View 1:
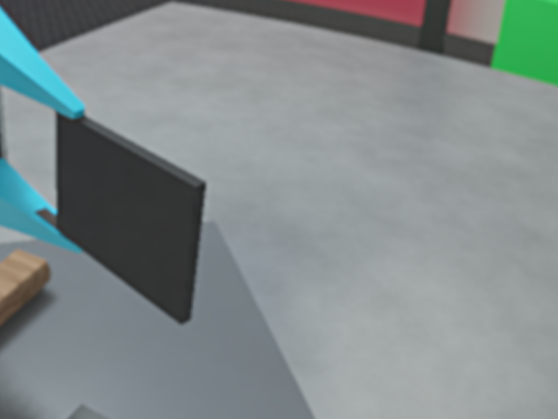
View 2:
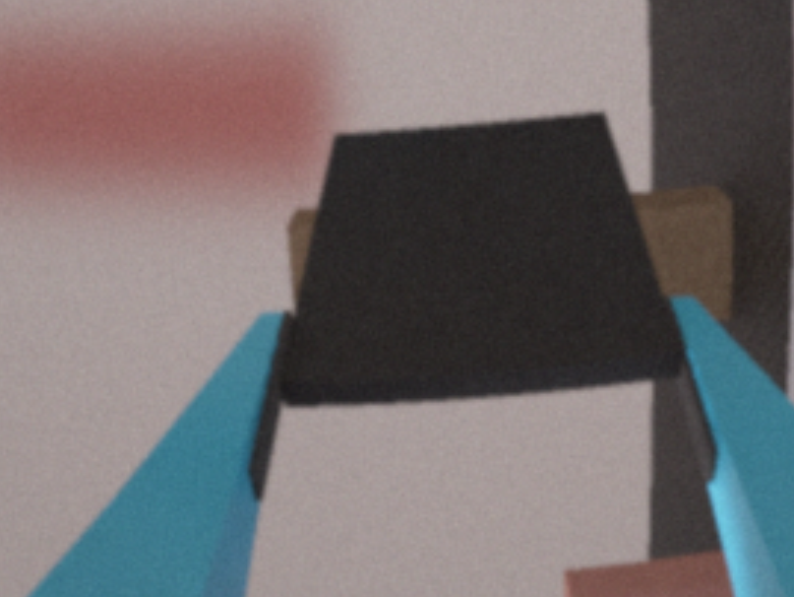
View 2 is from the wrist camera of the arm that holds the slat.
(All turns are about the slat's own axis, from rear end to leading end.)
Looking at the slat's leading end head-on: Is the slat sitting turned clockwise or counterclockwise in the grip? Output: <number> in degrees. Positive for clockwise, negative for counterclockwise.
3
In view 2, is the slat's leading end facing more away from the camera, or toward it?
away
